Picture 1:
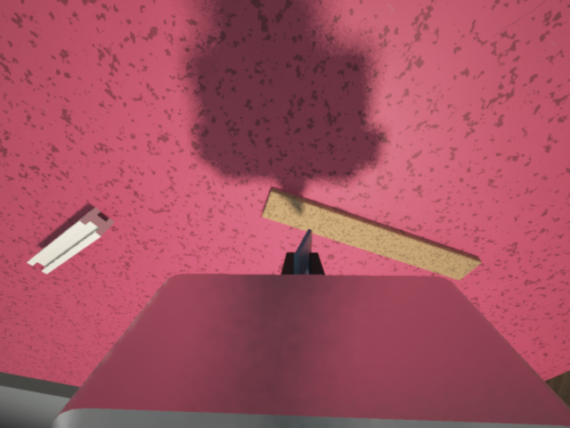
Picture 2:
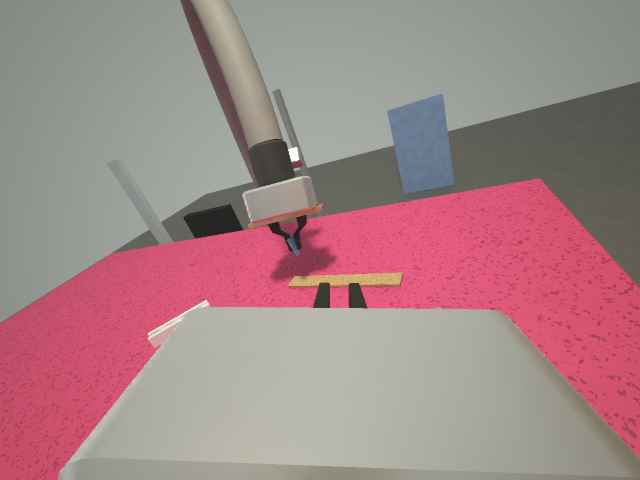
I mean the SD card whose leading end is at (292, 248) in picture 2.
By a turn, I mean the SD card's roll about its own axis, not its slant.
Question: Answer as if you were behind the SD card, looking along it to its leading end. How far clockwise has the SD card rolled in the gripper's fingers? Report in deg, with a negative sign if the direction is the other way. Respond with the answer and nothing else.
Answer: +15.9

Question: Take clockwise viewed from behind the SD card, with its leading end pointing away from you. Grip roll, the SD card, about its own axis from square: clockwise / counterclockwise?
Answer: clockwise

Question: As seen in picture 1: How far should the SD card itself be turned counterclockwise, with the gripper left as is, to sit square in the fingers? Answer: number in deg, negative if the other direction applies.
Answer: +15.9

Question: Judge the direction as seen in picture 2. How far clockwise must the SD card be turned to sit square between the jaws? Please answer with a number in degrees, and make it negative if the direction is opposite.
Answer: +15.9
